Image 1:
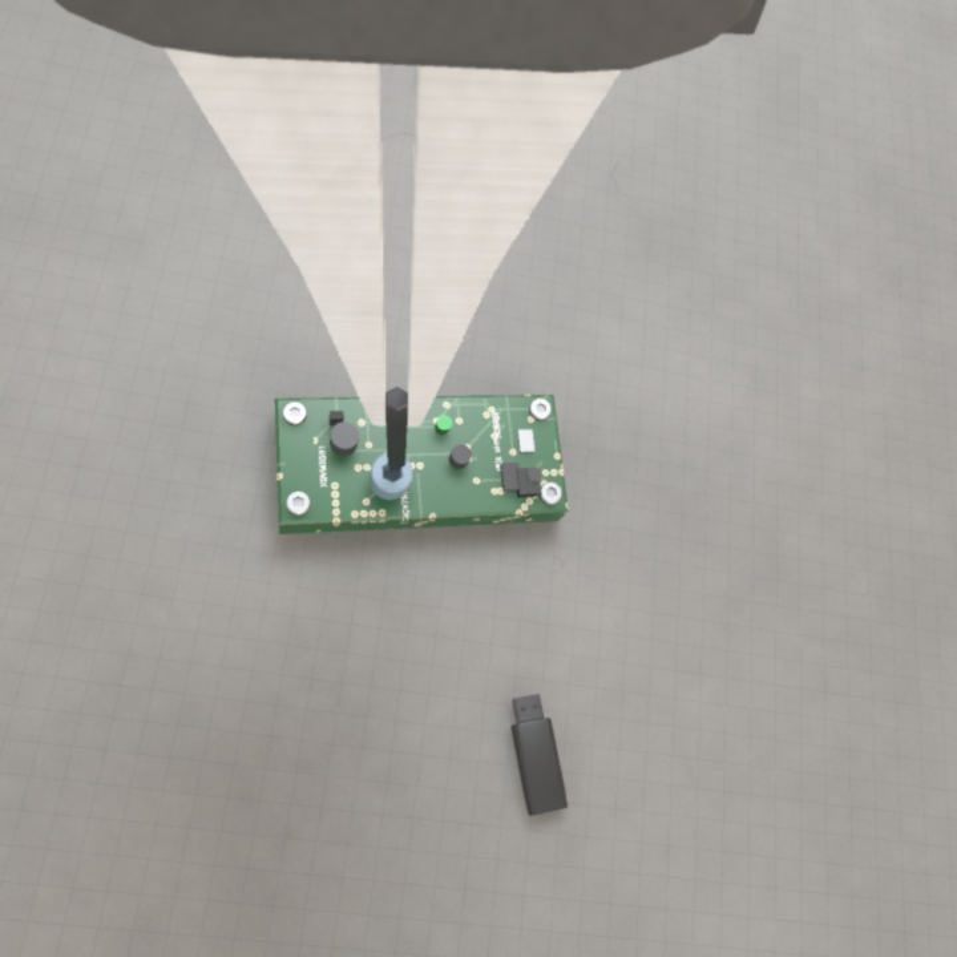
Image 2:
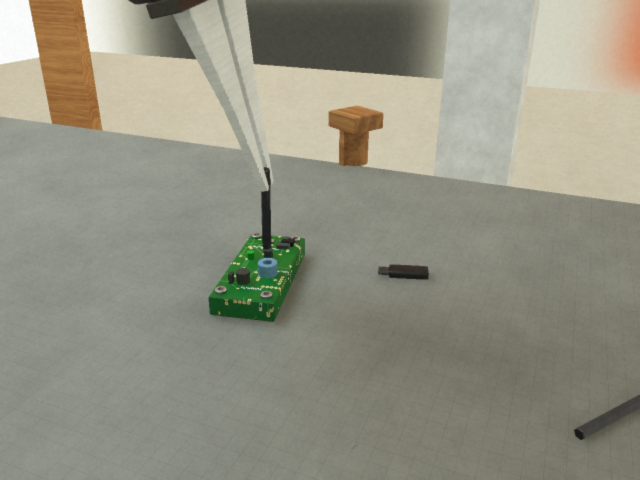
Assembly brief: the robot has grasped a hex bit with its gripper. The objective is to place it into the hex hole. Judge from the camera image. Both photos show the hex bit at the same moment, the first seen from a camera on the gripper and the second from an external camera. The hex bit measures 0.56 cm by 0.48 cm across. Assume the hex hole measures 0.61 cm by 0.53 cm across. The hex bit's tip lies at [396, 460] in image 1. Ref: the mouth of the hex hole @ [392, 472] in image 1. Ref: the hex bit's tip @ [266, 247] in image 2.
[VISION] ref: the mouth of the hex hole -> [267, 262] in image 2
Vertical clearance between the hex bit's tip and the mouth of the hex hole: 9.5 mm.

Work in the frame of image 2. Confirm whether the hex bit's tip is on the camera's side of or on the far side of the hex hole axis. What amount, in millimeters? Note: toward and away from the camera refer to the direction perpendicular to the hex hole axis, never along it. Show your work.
Image 2: tip at [266, 247], hex hole at [267, 262]
Image 1: tip at [396, 460], hex hole at [392, 472]
Let g be the gap along the axis, d the offset away from image 2's camera, and s the offset to the right in image 2
s ≈ -0.1 mm
In image 2 it looks 8.5 mm out along the axis: 0.88 g + 0.47 d = 8.5
In image 1 it looks 0.0 mm across the axis (right is positive): 0.78 d + 0.63 s = 0.0
Solving: g = 9.6 mm, d = 0.1 mm
Answer: 0.1 mm to the far side

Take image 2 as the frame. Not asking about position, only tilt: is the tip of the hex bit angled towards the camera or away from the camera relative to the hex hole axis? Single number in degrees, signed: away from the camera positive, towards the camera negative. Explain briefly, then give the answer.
If it were straight, the hex bit would be seen about 64° from end-on
It's seen about 57° from end-on
Its top leans 64 - 57 = 7° towards the camera, so its tip points away from the camera
Answer: 7

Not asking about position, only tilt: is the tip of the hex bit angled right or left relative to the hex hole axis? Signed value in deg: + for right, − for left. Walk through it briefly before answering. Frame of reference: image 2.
Tip at [266, 247]
50 mm back along its center line: [265, 169]
If it were straight, that would be at [263, 165]
The difference has a component of 1.0 px right
At about 1.85 px/mm, that's 1.0 / 1.85 = 0.5 mm
Its top leans asin(0.5 / 50) = 1° that way, so its tip points left
Answer: -1
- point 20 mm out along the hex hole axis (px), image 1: [400, 448]
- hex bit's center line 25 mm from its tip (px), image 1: [396, 433]
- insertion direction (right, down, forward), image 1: [-0.20, 0.29, 0.94]
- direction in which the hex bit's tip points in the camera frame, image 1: [-0.09, 0.24, 0.97]
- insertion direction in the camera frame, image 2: [-0.01, 0.90, 0.43]
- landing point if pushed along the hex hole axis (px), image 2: [267, 261]
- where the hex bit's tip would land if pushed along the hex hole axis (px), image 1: [392, 471]

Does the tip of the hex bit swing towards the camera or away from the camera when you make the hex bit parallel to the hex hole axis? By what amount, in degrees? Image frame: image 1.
5° towards

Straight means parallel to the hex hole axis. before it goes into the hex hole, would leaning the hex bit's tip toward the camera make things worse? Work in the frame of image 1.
no
